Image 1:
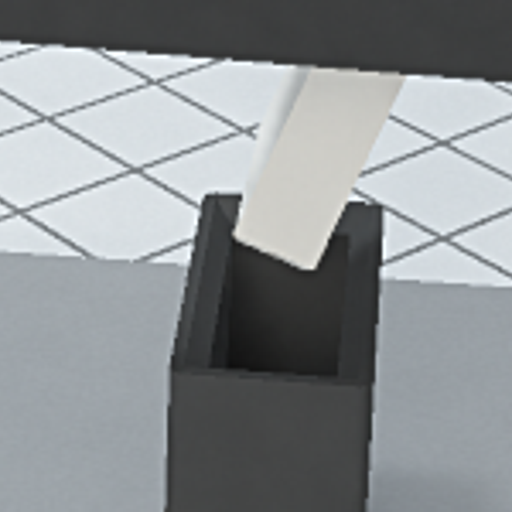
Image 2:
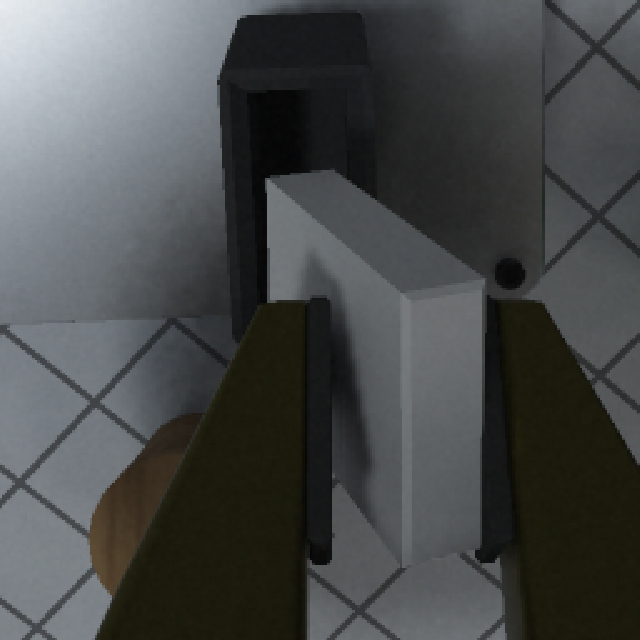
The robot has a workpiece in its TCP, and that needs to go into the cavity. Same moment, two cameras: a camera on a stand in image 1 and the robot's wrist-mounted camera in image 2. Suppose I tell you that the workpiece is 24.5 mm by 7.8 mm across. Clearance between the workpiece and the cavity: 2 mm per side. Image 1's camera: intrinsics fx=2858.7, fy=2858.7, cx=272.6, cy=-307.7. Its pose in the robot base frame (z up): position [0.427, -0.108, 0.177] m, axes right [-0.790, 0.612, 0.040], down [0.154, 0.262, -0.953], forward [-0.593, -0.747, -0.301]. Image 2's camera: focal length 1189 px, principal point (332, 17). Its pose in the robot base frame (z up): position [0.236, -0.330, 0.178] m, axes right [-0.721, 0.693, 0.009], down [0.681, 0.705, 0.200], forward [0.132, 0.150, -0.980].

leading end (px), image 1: (283, 199)
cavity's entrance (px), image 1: (282, 283)
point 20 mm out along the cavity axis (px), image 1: (291, 91)
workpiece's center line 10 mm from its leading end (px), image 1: (326, 108)
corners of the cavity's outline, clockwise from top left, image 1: (233, 208), (351, 216), (337, 365), (207, 356)
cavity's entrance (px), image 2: (301, 208)
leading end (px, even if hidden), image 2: (300, 277)
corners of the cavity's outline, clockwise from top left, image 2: (246, 95), (346, 91), (354, 316), (258, 319)
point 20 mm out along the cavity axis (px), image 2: (298, 276)
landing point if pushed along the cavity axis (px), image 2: (301, 240)
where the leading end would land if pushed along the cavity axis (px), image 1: (278, 304)
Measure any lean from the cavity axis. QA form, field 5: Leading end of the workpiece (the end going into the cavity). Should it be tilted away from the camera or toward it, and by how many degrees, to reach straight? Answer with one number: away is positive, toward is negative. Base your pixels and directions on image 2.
-4°
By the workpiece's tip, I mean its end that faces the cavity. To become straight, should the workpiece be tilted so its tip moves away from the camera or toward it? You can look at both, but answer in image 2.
It should be tilted so its tip moves toward the camera.
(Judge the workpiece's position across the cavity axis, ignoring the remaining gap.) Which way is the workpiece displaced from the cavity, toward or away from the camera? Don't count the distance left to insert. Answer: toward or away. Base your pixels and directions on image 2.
away
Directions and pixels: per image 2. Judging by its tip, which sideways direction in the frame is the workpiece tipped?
Left
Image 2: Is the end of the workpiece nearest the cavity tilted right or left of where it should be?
left
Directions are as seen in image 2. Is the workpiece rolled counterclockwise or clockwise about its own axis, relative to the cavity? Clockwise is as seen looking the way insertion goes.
clockwise
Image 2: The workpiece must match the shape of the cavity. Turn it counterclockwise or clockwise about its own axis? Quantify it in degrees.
counterclockwise, 2 degrees
